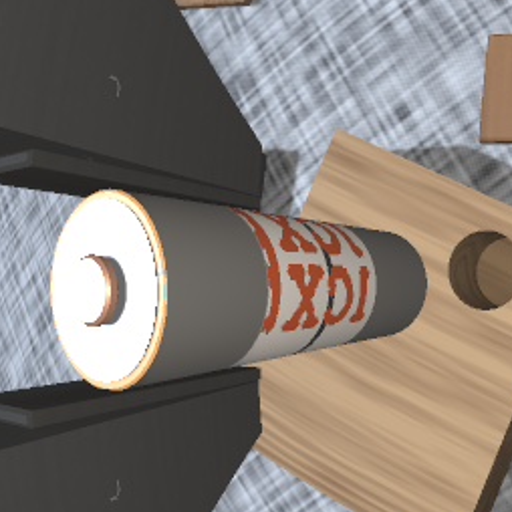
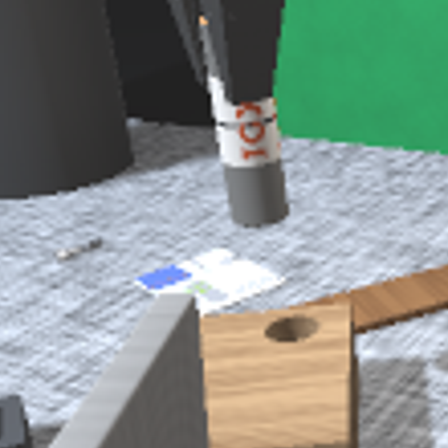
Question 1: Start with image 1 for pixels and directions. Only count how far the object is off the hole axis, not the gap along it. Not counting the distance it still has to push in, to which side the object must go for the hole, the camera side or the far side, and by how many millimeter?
To the camera side, 4.7 mm.
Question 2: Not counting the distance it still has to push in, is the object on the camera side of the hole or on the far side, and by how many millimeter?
On the far side, 4.7 mm.
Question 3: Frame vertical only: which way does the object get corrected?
Toward the top
